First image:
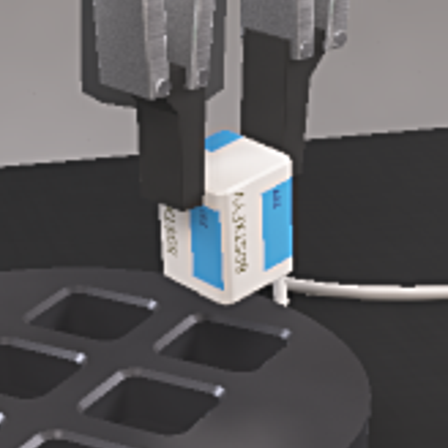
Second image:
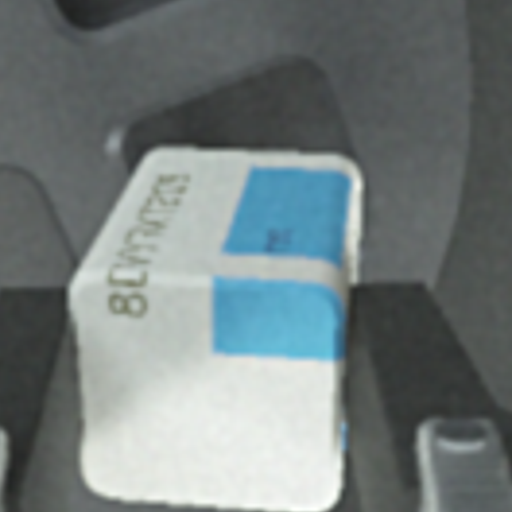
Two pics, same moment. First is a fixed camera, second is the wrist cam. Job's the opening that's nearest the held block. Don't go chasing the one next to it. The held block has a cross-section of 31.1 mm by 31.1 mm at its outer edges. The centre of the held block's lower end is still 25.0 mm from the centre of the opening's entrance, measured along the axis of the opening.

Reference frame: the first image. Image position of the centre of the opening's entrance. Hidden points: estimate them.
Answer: (223, 341)
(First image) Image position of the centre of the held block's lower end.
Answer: (228, 272)
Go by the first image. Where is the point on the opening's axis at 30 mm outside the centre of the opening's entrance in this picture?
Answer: (226, 257)
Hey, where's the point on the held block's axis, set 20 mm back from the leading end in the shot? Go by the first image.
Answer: (225, 218)
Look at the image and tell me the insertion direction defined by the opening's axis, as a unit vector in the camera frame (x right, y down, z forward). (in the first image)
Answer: [0.03, 0.88, 0.47]
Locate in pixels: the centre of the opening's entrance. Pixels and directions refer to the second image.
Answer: (245, 189)
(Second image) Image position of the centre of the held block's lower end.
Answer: (250, 250)
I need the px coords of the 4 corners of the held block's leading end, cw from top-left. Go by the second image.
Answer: (147, 152), (353, 160), (347, 343), (156, 331)
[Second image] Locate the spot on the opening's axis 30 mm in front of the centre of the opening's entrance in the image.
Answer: (251, 257)
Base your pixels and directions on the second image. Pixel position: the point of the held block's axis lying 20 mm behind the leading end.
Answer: (230, 314)
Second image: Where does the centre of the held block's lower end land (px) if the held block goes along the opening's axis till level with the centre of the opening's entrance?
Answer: (245, 195)
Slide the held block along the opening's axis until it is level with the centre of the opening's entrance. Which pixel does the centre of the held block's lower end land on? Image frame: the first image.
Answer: (225, 342)
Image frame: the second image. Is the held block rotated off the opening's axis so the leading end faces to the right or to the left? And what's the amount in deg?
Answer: 9° right
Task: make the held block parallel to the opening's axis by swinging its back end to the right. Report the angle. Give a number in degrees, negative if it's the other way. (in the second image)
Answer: +9
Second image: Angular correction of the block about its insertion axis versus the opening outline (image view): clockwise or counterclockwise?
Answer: counterclockwise
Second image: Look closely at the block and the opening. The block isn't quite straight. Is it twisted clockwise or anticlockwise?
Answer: clockwise
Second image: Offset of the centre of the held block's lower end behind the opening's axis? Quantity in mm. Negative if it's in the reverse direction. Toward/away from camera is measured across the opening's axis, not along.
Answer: +1
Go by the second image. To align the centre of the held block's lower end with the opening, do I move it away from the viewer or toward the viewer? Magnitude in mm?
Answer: 1 mm toward
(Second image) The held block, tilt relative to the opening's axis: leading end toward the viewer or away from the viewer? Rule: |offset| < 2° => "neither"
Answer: toward
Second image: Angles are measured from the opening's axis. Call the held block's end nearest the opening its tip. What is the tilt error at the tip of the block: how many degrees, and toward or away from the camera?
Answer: 3° toward the camera
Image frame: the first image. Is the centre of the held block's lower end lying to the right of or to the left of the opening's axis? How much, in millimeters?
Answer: 1 mm right
